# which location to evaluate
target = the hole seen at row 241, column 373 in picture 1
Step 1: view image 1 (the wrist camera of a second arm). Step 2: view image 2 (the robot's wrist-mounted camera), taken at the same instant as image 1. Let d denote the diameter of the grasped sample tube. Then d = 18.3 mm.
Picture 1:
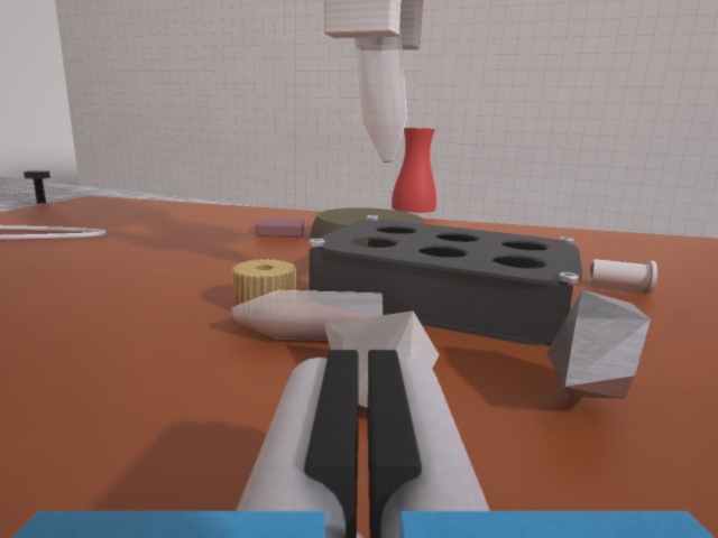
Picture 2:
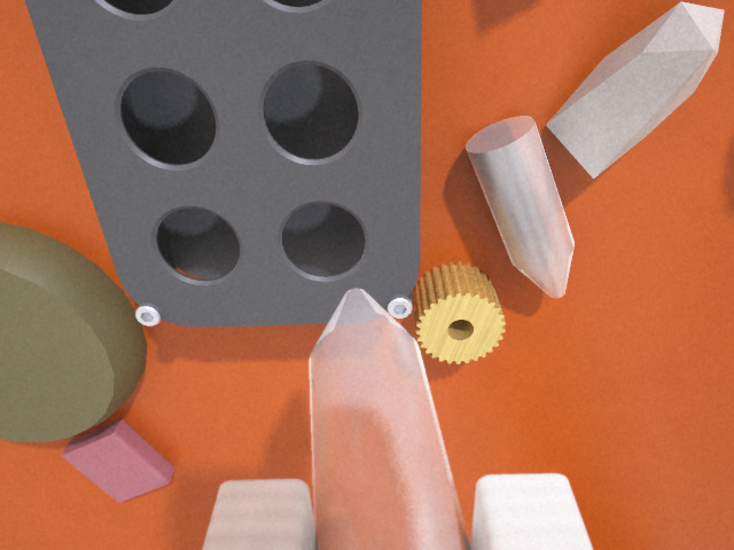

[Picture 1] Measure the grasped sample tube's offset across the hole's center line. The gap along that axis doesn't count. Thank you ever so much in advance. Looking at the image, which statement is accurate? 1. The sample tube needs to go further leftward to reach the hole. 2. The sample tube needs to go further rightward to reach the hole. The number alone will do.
1

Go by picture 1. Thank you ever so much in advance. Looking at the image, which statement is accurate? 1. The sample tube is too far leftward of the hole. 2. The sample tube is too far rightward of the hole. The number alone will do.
2

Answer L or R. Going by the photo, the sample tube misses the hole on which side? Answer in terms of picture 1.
R

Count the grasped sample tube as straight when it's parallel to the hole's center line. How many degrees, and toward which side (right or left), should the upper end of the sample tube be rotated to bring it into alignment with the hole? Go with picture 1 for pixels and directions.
8.3° to the right

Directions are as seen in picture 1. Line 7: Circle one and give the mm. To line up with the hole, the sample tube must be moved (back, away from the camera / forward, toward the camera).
Back, away from the camera, 12 mm

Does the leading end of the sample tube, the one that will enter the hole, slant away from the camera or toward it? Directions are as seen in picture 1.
away
